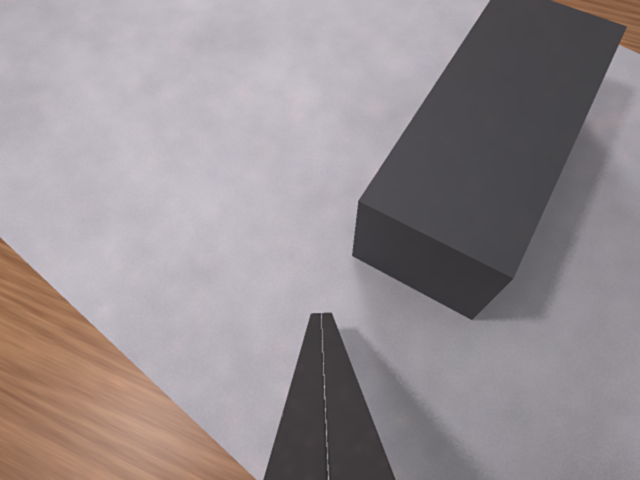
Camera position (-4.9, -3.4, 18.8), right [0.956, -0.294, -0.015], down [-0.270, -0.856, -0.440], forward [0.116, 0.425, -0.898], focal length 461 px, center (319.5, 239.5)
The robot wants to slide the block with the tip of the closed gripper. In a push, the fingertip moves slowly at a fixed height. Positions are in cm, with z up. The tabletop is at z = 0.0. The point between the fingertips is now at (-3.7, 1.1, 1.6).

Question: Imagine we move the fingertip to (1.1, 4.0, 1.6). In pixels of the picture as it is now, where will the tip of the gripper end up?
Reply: (412, 231)

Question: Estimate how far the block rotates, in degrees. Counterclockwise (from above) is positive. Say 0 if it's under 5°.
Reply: 0
